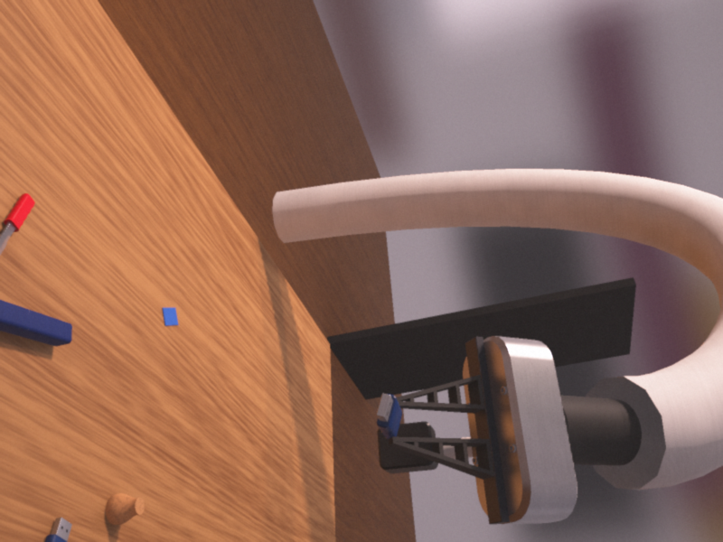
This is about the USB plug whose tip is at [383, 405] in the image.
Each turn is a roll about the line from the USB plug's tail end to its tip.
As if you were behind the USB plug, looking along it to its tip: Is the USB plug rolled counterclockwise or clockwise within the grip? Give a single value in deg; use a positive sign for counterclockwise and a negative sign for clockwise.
20

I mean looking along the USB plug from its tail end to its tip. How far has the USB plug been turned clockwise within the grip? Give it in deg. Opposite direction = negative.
-20

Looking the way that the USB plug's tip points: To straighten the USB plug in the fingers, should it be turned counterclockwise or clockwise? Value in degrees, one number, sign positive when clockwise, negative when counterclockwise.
20

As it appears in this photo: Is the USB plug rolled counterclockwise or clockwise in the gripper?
clockwise
